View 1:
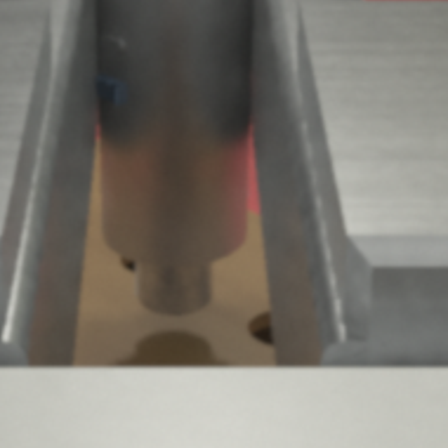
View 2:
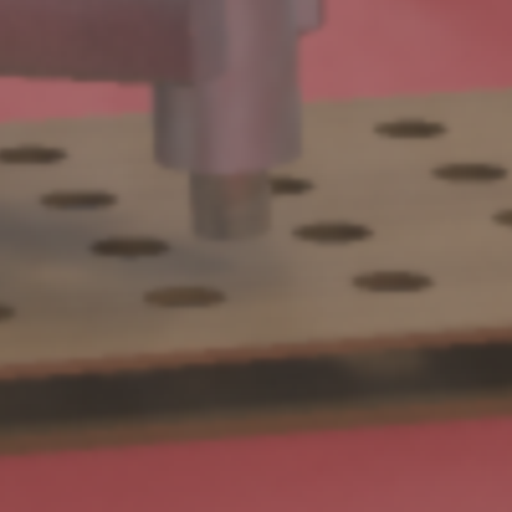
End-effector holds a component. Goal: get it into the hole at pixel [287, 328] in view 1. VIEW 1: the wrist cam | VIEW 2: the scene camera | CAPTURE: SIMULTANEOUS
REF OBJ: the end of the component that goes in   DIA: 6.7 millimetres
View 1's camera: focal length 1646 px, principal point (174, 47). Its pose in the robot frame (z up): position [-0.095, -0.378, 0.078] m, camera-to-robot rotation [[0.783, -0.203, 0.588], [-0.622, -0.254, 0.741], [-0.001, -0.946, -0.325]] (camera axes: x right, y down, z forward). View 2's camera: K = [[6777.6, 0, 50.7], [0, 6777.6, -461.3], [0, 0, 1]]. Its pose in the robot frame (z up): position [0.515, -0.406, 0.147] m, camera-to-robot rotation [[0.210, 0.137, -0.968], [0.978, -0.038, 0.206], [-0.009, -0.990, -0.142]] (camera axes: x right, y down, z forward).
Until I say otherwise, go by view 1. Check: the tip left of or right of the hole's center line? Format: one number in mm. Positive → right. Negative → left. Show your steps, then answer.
Tip at (174, 296), hole at (287, 328)
Gap along the axis ≈ 3.2 mm
Pushed straight in, it lands at (174, 330)
Its miss has a component of 112.6 px left
Scale that way ≈ 11.52 px/mm
Offset = 112.6 / 11.52 = 9.8 mm
Final answer: -9.8
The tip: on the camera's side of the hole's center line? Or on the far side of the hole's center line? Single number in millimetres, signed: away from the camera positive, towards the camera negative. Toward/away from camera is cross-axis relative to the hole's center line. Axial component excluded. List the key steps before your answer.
View 1: tip at (174, 296), hole at (287, 328)
View 2: tip at (231, 231), hole at (184, 297)
Let g be the gap along the axis, d the offset away from view 1's camera, and s the offset to the right in view 1
s ≈ -9.8 mm
In view 1 it looks 2.3 mm out along the axis: 0.88 g + 0.48 d + 0.02 s = 2.3
In view 2 it looks 3.9 mm across the axis (right is positive): 0.89 d - 0.46 s = 3.9
Solving: g = 3.2 mm, d = -0.7 mm
Final answer: -0.7
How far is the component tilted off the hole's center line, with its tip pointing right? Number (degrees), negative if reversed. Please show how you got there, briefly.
Tip at (174, 296)
20 mm back along its center line: (174, 82)
If it were straight, that would be at (174, 78)
The difference has a component of 0.6 px right
At about 12.19 px/mm, that's 0.6 / 12.19 = 0.0 mm
Its rear end leans asin(0.0 / 20) = 0° that way
Final answer: 0
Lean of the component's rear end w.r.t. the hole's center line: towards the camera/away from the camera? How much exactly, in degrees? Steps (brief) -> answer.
Tip at (174, 296)
20 mm back along its center line: (174, 82)
If it were straight, that would be at (174, 78)
The difference has a component of 3.6 px towards the camera
At about 4.23 px/mm, that's 3.6 / 4.23 = 0.9 mm
Its rear end leans asin(0.9 / 20) = 3° that way, so its tip points away from the camera
Final answer: towards, 3°
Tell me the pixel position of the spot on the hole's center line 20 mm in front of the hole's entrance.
(292, 113)
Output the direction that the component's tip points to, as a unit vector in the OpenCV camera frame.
[0.00, 0.93, 0.37]
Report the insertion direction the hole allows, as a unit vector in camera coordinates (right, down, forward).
[0.00, 0.95, 0.33]
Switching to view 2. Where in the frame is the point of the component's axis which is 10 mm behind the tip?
(226, 112)
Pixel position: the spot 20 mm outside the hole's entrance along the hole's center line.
(183, 56)
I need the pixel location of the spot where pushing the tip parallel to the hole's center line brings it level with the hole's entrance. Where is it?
(232, 269)
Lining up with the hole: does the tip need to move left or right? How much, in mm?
left, 3.9 mm
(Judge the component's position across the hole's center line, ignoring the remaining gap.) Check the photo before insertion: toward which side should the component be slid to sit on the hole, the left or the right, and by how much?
The left, 3.9 mm
